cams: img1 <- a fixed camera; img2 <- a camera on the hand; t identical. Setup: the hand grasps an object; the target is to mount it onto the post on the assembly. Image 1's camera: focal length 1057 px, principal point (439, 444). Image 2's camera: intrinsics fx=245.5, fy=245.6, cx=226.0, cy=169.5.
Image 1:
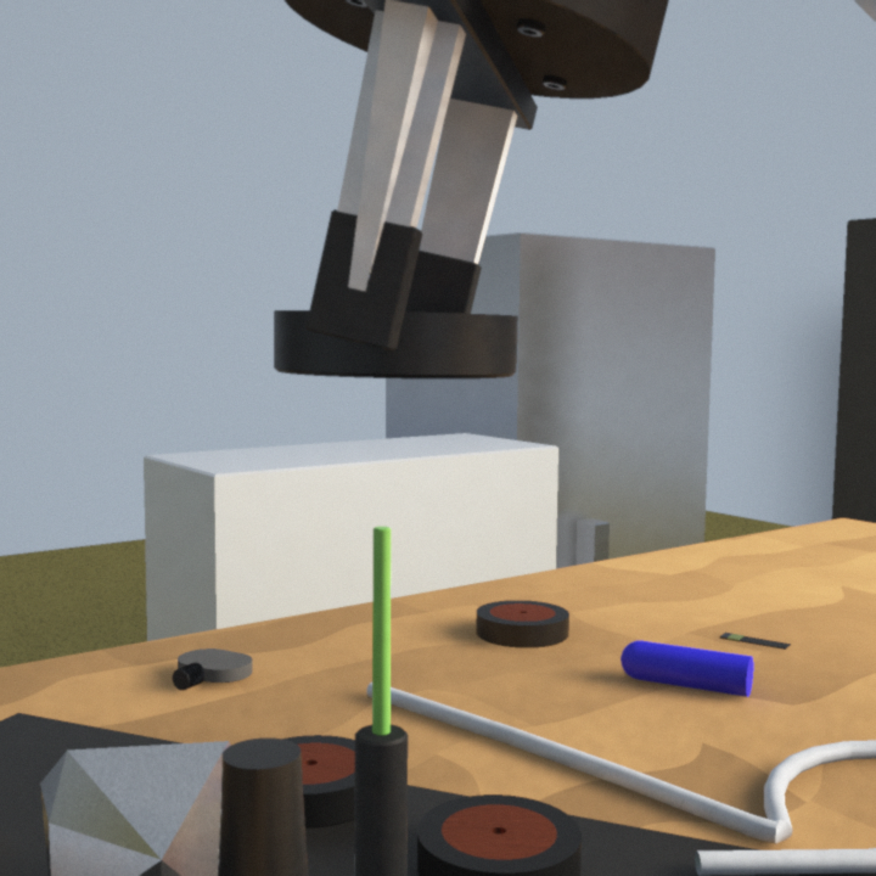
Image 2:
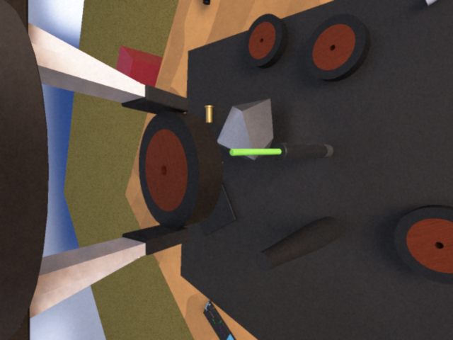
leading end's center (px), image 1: (395, 373)
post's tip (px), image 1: (381, 527)
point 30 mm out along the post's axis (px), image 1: (382, 384)
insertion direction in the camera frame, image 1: [-0.01, 0.99, 0.11]
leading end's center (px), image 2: (187, 169)
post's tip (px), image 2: (231, 152)
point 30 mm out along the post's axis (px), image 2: (185, 152)
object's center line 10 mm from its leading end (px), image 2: (167, 170)
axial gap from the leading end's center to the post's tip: 32.9 mm
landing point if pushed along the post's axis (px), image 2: (238, 165)
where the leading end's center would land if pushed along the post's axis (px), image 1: (394, 535)
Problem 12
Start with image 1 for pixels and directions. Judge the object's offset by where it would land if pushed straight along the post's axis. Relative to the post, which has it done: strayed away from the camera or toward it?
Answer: toward
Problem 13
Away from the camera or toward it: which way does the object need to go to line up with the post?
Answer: away
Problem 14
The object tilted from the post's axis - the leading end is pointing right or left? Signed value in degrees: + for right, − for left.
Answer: -1
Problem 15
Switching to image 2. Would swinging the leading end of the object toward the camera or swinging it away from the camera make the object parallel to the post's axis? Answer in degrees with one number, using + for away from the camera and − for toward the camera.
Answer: -1
